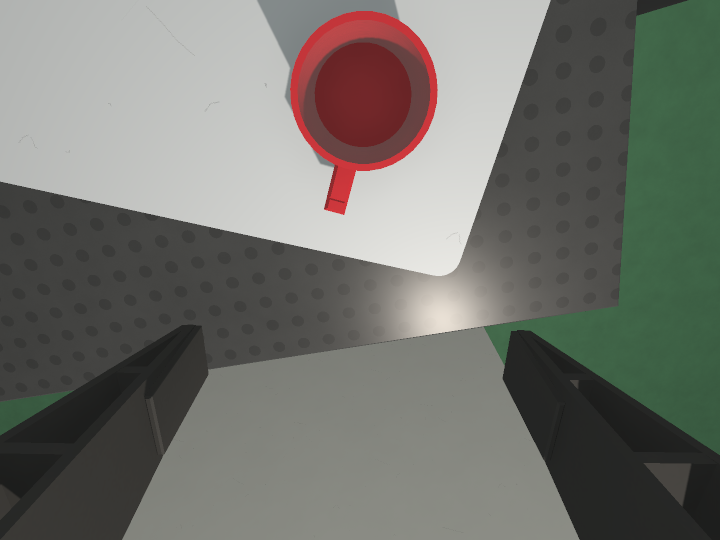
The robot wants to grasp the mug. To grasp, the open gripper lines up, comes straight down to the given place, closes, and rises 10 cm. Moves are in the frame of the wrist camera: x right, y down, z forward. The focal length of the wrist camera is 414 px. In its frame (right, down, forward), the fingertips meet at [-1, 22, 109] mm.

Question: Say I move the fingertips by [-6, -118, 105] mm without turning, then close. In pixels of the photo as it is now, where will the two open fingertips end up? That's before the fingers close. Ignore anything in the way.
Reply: [269, 81] and [422, 84]

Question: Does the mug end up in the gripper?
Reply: No.
